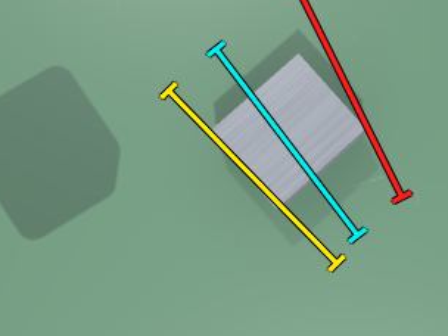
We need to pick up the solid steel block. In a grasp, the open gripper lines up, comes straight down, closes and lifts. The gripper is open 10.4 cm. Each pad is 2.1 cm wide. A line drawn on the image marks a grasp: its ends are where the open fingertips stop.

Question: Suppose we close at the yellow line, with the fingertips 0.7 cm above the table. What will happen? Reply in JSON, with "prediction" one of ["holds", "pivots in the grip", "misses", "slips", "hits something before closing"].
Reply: {"prediction": "holds"}
